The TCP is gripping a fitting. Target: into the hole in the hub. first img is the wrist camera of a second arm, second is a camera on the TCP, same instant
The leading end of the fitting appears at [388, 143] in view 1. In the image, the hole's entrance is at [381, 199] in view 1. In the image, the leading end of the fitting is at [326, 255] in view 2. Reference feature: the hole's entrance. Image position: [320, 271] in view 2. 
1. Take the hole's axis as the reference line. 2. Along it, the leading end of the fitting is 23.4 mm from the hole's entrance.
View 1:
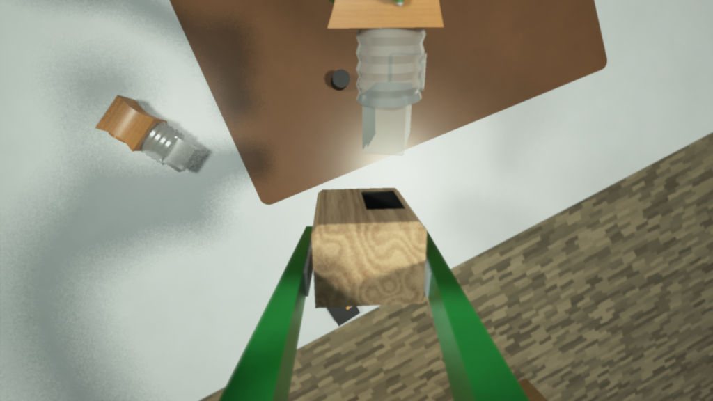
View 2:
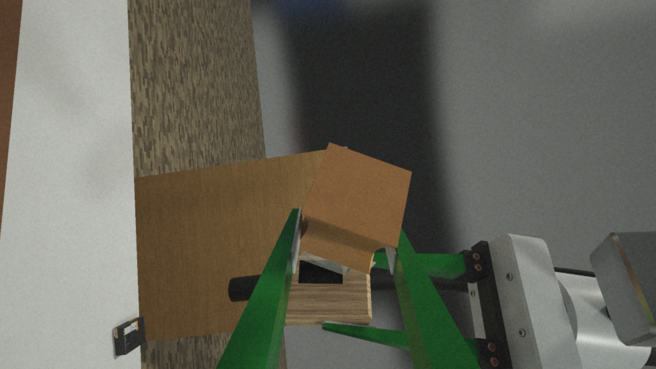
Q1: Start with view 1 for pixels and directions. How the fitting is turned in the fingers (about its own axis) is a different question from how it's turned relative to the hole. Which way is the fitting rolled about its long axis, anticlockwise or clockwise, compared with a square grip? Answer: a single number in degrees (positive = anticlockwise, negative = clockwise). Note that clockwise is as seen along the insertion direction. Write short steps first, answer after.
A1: Across its leading end, its midline runs from [370, 142] to [406, 144]
Square in the fingers, that would run from [370, 144] to [405, 143]
So it's rolled about 16° clockwise
Answer: -16

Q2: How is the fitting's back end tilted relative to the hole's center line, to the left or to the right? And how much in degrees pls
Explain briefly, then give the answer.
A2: Leading end at [388, 143]
30 mm back along its center line: [390, 60]
If it were straight, that would be at [389, 60]
The difference has a component of 1.1 px to the right
At about 2.83 px/mm, that's 1.1 / 2.83 = 0.4 mm
Its back end leans asin(0.4 / 30) = 1° that way, so its leading end points to the left
Answer: Right, 1°

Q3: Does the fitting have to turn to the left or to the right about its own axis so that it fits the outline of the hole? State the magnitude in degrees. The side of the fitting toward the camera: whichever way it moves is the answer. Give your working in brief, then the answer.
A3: Across its leading end, its midline runs from [370, 142] to [406, 144]
Matched to the hole, that would run from [370, 144] to [405, 143]
So it's rolled about 16° to the left
Answer: Right, 16°

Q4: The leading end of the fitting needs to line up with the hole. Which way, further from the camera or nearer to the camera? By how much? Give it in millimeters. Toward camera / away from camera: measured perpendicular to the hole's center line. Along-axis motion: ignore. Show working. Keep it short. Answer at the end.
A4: View 1: leading end at [388, 143], hole at [381, 199]
View 2: leading end at [326, 255], hole at [320, 271]
Let g be the gap along the axis, d the offset away from view 1's camera, and s the offset to the right in view 1
s ≈ 2.5 mm
In view 1 it looks 21.6 mm out along the axis: 0.96 g + 0.27 d = 21.6
In view 2 it looks 3.9 mm across the axis (right is positive): -0.96 d + 0.26 s = 3.9
Solving: g = 23.5 mm, d = -3.4 mm
Answer: Further, 3.4 mm

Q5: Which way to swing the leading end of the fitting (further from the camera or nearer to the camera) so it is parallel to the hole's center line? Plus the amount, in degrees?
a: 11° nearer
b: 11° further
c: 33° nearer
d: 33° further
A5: a
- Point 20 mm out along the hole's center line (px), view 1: [381, 151]
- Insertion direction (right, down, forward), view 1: [0.01, 0.96, 0.28]
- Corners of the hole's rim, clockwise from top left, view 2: [299, 259], [342, 260], [342, 284], [298, 283]
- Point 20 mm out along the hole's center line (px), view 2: [319, 261]
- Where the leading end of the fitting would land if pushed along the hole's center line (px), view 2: [326, 268]
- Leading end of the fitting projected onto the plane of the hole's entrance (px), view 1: [387, 201]
